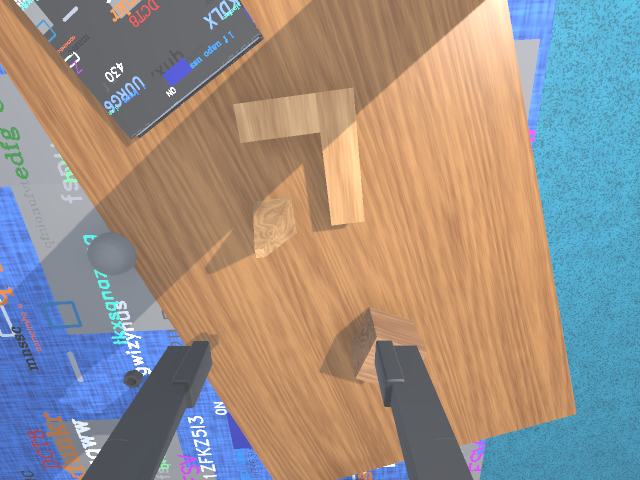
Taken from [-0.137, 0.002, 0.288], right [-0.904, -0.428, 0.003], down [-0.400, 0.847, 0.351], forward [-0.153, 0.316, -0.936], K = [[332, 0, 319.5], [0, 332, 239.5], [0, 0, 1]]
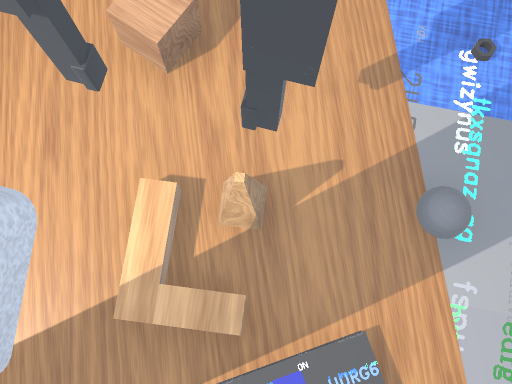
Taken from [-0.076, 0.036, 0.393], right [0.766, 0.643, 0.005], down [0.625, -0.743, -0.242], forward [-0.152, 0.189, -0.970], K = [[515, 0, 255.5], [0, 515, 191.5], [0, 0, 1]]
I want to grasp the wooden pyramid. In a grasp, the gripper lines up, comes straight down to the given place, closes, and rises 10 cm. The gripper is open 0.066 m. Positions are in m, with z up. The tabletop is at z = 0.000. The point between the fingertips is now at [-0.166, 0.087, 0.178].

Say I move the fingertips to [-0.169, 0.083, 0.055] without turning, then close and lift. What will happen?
A finger hits the wooden pyramid on the way in.

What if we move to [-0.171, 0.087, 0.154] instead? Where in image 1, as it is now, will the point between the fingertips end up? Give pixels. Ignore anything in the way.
[306, 320]

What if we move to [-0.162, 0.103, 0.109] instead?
[284, 293]
